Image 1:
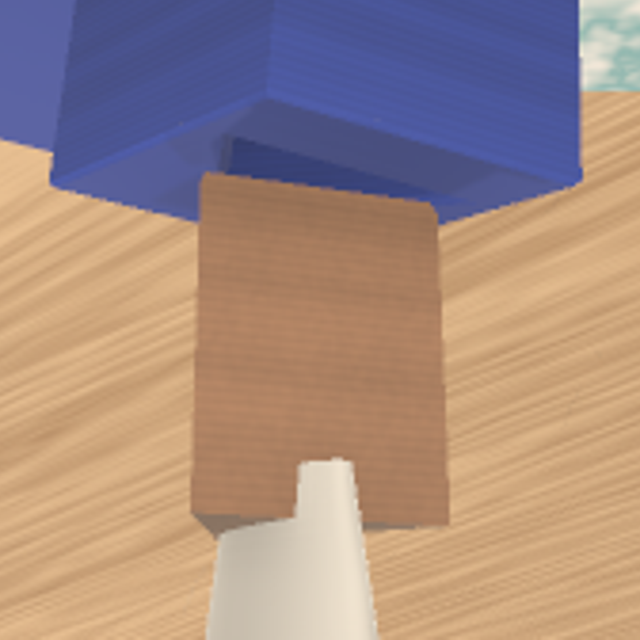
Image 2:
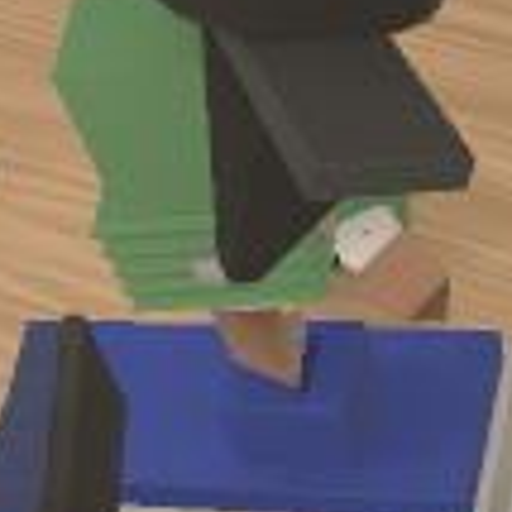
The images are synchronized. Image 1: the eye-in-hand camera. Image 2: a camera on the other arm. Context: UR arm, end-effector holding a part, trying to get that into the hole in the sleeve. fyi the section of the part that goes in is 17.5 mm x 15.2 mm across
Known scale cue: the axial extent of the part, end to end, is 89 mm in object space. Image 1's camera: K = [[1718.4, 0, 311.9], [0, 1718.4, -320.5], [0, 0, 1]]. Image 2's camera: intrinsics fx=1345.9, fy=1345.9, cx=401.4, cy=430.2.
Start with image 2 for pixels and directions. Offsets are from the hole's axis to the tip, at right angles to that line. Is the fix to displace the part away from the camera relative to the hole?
No
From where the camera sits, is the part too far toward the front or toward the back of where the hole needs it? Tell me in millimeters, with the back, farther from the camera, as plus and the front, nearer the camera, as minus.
+1.0 mm
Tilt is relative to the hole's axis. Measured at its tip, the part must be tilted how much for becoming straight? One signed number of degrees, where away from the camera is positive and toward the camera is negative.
-4.1°
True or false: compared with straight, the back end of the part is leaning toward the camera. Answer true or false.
true
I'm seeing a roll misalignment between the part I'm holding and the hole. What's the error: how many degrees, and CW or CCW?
7.3° CCW
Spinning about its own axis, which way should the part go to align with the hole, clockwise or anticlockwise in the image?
It should go clockwise.
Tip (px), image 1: (287, 204)
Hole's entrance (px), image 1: (304, 187)
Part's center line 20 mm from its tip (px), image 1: (286, 532)
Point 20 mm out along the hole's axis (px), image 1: (282, 514)
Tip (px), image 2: (280, 359)
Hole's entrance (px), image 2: (289, 362)
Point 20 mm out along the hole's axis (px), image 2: (264, 297)
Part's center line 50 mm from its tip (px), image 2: (213, 193)
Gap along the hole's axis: 0.8 mm
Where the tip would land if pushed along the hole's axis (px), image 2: (280, 361)
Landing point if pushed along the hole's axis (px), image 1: (288, 192)
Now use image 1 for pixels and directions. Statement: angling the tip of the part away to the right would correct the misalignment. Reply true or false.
true
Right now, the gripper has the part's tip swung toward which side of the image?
Left
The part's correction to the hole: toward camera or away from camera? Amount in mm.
Toward camera, 1.5 mm.
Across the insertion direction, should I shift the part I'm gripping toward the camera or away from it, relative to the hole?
I should shift it toward the camera.
